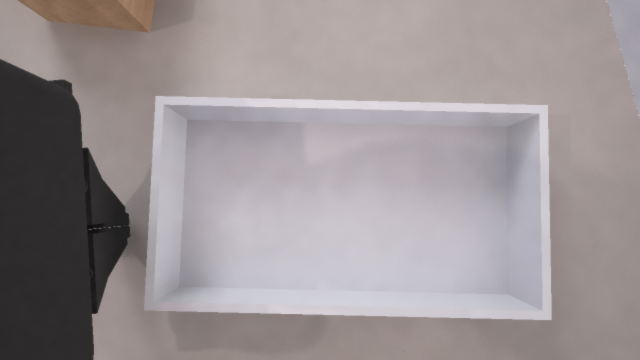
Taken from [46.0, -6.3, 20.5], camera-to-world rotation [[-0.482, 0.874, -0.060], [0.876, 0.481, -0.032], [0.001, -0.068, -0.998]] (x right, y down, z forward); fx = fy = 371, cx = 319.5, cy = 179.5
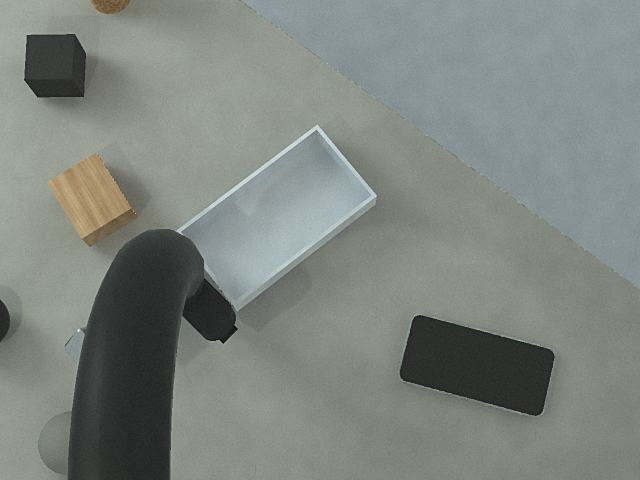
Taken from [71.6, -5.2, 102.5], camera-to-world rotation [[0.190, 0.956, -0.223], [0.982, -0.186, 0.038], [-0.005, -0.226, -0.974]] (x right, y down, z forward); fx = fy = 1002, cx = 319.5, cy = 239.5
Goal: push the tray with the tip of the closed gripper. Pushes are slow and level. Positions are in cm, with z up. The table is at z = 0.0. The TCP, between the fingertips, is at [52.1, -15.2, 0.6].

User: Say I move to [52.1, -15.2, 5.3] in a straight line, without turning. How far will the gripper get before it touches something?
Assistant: All the way
